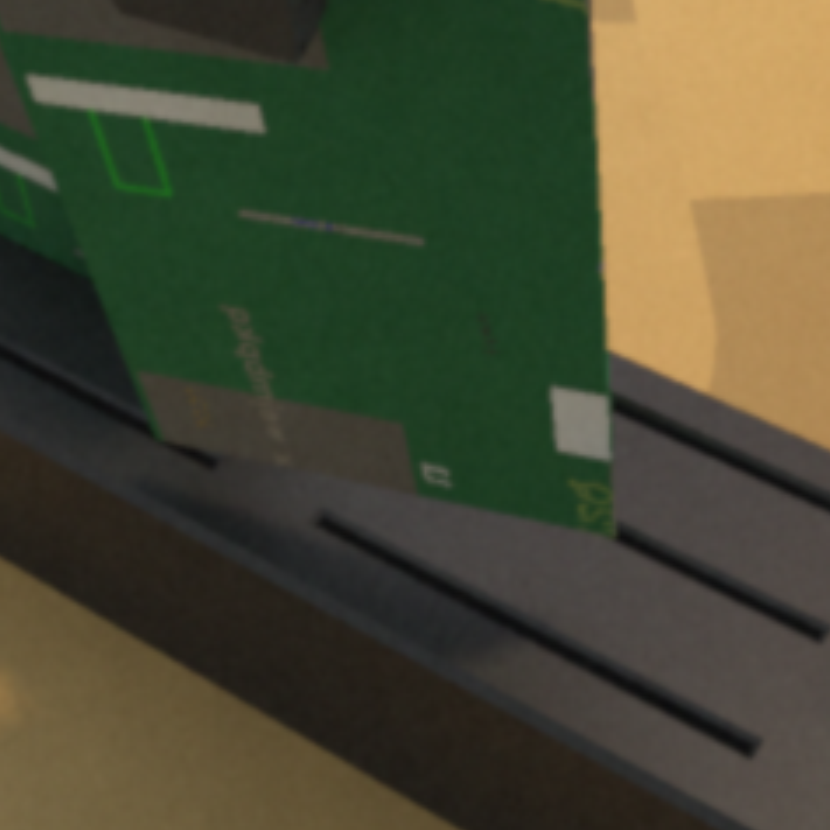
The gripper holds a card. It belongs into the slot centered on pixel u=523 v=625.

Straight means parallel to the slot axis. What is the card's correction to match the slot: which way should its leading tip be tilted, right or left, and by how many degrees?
Left, 6.9 degrees
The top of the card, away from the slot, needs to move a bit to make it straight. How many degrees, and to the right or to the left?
6.9° to the right
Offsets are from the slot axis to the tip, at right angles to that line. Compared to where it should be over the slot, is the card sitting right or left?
left
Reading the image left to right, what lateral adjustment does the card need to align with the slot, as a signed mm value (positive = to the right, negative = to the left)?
+16.2 mm
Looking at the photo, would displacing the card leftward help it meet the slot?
No
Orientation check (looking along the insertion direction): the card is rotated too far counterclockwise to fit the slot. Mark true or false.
True
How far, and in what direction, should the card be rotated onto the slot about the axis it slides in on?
12.4 degrees clockwise
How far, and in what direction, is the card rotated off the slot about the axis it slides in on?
12.4 degrees counterclockwise
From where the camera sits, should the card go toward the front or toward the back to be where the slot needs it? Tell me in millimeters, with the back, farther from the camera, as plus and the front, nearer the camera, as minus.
-12.0 mm
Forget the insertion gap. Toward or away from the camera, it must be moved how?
Toward the camera
